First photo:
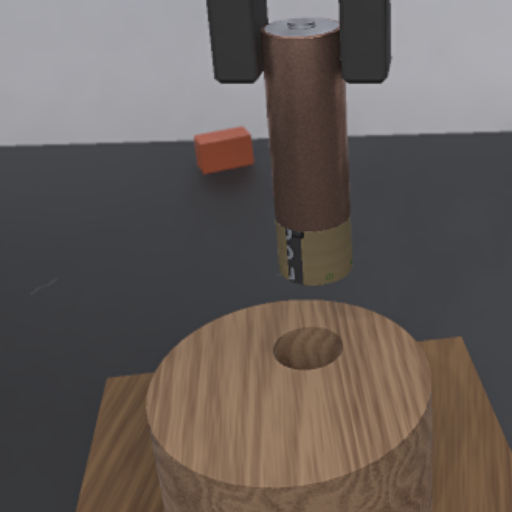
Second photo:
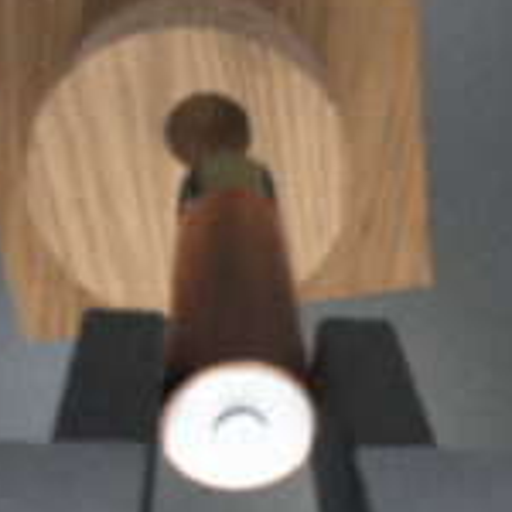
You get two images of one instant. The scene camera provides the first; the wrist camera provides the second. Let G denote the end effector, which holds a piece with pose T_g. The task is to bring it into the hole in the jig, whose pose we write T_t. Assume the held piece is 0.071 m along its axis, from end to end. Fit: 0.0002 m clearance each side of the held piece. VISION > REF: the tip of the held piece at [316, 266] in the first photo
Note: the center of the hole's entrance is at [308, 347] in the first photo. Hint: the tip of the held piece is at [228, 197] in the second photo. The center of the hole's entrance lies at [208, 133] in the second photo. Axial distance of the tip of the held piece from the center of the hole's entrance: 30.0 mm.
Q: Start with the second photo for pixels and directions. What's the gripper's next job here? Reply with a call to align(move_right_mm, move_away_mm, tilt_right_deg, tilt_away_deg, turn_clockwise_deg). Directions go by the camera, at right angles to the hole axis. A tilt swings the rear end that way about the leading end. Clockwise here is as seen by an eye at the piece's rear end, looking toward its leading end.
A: align(-4.6, -2.7, -1, 0, 0)

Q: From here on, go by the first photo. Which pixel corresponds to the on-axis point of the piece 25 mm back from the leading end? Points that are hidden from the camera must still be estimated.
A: [311, 187]

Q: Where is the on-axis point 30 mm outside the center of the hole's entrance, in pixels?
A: [301, 262]

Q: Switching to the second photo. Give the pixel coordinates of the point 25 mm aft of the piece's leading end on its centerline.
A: [231, 256]

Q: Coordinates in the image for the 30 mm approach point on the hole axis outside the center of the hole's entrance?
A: [206, 185]

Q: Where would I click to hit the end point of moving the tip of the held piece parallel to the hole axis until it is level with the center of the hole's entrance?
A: [227, 144]

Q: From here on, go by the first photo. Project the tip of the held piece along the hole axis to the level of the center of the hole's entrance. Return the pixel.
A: [322, 352]

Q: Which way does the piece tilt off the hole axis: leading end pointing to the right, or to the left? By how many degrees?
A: 1° left

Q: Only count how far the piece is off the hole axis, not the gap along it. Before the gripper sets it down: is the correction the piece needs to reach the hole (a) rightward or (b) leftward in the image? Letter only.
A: b
